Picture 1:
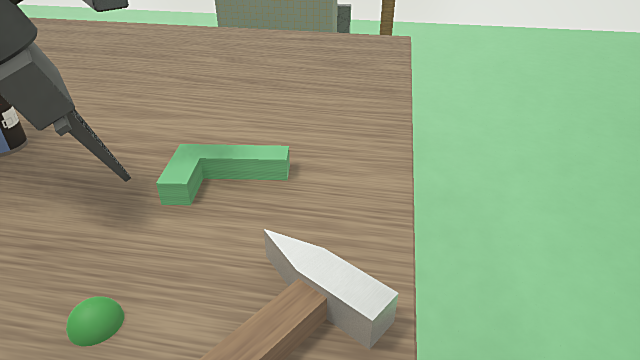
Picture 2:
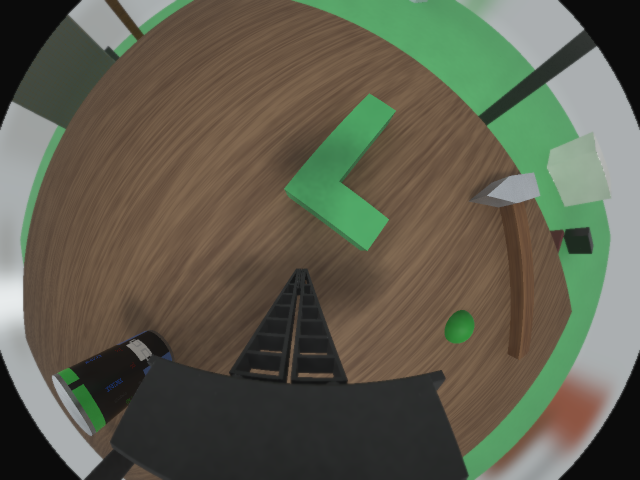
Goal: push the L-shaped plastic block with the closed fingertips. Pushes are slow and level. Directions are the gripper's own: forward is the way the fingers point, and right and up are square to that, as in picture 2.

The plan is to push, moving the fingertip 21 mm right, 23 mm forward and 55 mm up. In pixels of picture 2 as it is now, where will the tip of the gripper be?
(329, 196)

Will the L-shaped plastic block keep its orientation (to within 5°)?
Yes.

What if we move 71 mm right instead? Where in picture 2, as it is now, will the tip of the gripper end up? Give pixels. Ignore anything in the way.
(390, 272)

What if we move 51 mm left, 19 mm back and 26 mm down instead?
(236, 309)

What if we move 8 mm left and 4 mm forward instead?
(292, 269)
